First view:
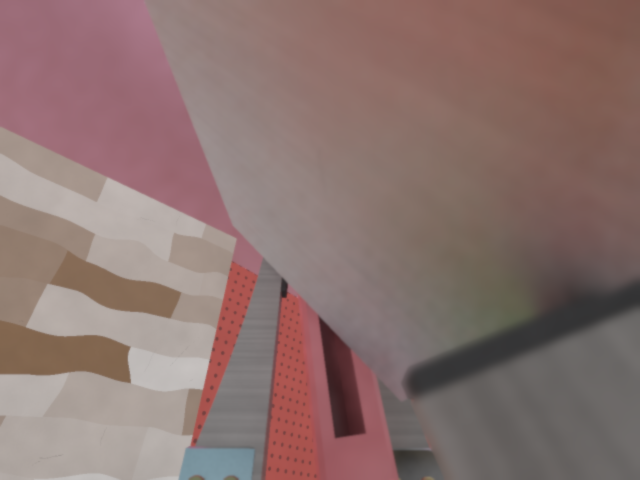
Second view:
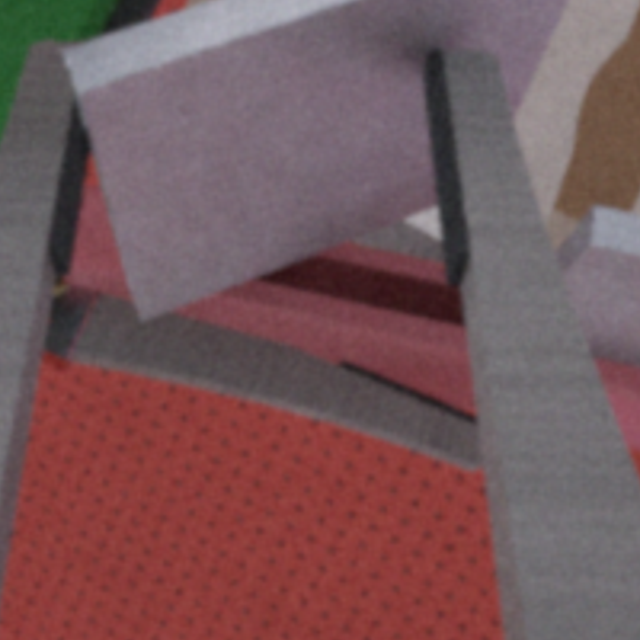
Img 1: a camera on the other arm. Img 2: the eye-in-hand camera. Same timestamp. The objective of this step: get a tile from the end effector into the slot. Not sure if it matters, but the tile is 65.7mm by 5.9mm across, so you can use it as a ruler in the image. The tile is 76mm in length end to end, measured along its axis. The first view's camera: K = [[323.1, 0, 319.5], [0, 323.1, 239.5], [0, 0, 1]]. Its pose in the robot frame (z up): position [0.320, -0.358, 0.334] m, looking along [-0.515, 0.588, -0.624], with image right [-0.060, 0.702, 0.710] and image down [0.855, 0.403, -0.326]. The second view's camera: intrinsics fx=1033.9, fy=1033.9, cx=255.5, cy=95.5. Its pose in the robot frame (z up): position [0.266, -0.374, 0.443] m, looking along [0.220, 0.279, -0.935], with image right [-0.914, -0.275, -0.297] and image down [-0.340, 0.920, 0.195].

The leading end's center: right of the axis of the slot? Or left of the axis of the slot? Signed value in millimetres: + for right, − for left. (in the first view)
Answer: -4
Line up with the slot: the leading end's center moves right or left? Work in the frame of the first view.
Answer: Right
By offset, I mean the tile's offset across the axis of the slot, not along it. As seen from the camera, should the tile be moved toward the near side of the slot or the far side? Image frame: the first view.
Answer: far
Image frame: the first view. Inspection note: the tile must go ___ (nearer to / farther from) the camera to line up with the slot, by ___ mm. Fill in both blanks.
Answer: Farther from, 1 mm
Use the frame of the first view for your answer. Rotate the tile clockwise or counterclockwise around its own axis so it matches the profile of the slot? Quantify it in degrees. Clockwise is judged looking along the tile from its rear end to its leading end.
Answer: 35° clockwise
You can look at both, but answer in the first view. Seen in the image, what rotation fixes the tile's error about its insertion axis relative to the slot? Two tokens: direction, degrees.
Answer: clockwise 35
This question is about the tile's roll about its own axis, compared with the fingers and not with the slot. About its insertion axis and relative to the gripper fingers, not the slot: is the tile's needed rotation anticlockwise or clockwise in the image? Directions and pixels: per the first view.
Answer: clockwise
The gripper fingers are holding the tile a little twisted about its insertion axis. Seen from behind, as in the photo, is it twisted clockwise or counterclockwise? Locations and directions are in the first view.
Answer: Counterclockwise
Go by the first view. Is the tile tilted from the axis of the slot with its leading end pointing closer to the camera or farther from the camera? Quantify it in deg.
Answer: 2° farther
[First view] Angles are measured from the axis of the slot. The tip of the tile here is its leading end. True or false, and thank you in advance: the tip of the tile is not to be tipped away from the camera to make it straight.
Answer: True
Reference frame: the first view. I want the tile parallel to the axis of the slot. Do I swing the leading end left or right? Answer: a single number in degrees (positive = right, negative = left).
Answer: -2
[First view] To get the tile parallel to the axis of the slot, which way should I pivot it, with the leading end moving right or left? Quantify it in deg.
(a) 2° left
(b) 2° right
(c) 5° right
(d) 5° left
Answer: a
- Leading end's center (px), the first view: [312, 293]
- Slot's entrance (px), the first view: [328, 297]
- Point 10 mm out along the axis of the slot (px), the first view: [330, 281]
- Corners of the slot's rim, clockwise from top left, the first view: [303, 207], [324, 205], [366, 433], [334, 438]
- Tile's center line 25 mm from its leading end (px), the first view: [310, 244]
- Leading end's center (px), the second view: [311, 238]
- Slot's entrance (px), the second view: [305, 271]
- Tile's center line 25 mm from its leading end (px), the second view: [320, 176]
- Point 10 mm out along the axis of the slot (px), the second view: [309, 252]
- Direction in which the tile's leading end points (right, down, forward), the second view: [-0.01, 0.51, 0.86]
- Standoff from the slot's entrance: 4 mm
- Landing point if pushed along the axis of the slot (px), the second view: [309, 247]
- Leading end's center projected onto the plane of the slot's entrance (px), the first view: [312, 300]
